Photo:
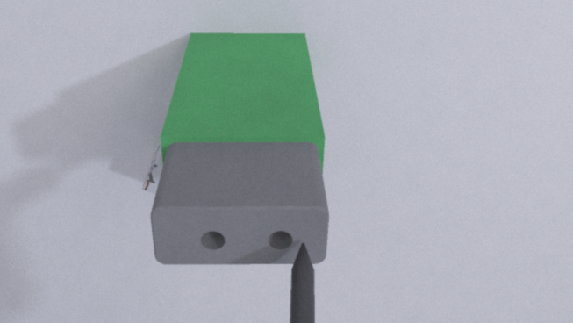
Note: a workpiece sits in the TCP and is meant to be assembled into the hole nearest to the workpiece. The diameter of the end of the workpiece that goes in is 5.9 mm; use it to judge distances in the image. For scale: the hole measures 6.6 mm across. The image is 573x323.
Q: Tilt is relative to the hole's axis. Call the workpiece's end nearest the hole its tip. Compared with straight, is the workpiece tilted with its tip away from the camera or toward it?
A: It's tilted with its tip toward the camera.

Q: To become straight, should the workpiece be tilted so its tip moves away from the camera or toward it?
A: It should be tilted so its tip moves away from the camera.

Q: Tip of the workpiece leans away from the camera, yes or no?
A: No

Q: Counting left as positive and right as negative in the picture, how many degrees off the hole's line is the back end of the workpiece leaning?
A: 5°

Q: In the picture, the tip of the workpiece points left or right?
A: right

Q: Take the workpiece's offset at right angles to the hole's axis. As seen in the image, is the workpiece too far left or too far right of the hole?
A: Too far right

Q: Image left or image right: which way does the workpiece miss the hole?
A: Image right
